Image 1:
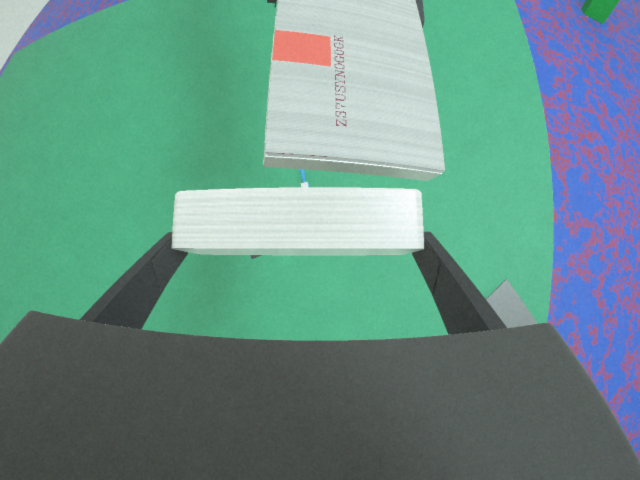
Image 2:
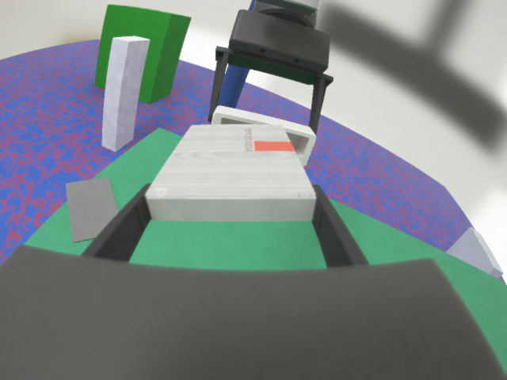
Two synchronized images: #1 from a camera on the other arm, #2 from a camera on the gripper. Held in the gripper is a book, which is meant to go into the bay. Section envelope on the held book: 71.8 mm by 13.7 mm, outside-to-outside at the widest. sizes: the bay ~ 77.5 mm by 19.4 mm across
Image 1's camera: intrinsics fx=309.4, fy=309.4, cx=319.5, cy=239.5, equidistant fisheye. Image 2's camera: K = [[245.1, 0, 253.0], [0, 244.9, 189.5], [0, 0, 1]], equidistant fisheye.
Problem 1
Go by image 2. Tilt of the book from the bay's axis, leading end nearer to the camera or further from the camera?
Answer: further
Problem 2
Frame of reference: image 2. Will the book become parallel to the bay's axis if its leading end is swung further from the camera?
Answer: no
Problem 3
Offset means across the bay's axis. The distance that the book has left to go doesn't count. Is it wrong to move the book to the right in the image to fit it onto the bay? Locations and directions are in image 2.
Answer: No
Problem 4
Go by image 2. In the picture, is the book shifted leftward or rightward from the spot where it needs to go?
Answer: It's shifted leftward.
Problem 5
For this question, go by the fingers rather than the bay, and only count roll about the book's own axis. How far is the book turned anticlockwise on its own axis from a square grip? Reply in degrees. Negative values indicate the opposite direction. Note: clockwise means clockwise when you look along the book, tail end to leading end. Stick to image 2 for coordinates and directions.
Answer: 0
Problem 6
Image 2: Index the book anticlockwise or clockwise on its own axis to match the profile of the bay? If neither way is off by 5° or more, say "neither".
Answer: clockwise
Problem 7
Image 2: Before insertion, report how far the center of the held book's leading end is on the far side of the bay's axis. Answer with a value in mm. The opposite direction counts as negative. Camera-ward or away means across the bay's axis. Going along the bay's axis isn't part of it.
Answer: -10
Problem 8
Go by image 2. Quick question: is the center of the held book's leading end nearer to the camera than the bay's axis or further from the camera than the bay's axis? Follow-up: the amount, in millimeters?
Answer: 10 mm nearer
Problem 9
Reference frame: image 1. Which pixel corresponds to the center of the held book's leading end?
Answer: (358, 168)
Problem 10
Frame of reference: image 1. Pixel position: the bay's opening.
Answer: (295, 197)
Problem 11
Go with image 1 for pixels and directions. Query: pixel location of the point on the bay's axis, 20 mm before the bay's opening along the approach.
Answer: (296, 149)
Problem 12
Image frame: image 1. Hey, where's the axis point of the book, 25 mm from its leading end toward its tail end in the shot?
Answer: (356, 111)
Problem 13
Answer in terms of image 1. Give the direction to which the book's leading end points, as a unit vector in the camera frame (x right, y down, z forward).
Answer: [0.00, 1.00, -0.09]
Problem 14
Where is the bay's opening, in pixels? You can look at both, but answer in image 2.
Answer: (264, 137)
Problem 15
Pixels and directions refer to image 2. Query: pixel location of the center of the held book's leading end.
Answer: (236, 131)
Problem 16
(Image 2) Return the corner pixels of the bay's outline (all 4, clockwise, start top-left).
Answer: (221, 117), (309, 137), (302, 157), (217, 138)
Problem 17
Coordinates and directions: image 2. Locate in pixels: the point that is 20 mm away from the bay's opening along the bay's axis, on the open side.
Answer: (265, 146)
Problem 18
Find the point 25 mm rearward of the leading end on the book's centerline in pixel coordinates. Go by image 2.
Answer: (235, 142)
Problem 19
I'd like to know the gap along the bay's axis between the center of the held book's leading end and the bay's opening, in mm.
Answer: 11
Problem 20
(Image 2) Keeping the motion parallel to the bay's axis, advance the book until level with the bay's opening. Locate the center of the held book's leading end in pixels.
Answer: (237, 127)
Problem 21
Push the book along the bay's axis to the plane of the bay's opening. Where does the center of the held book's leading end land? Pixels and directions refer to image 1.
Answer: (359, 195)
